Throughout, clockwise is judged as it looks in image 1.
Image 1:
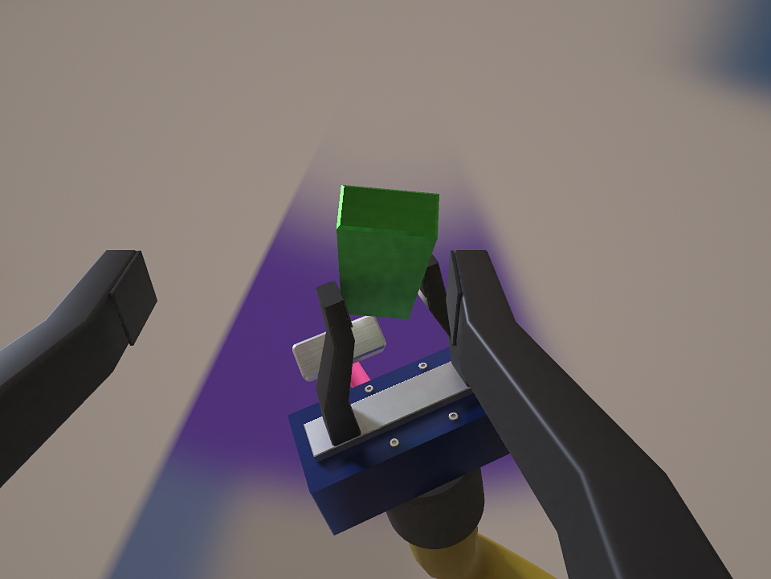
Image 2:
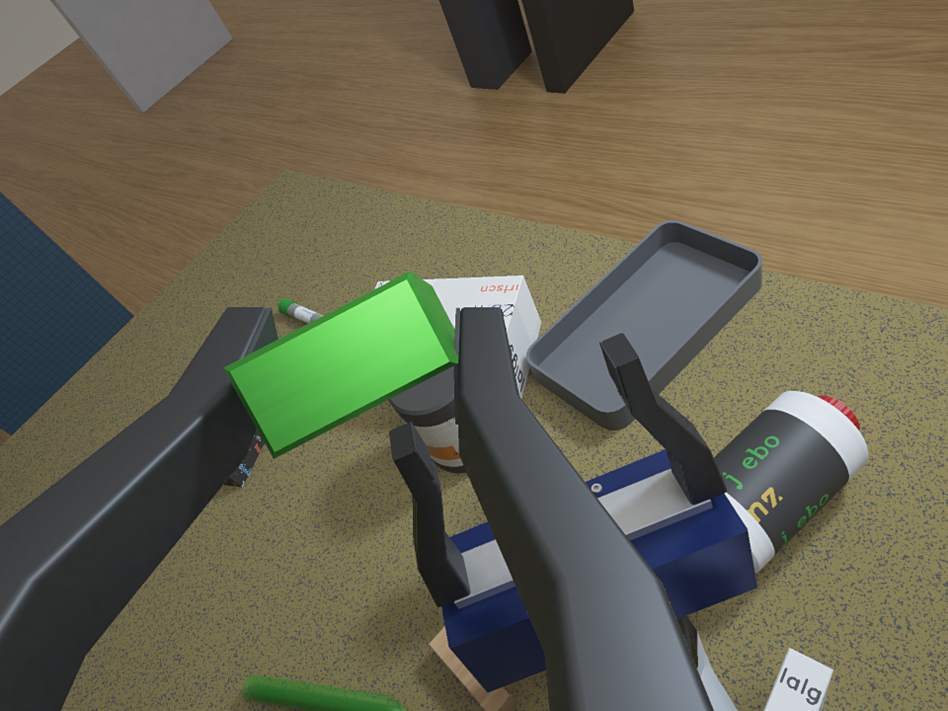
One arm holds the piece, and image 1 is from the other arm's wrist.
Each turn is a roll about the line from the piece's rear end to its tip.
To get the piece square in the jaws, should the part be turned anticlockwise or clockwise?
anticlockwise

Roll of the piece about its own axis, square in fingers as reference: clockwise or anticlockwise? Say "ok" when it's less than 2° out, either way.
clockwise

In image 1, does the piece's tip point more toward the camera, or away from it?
toward
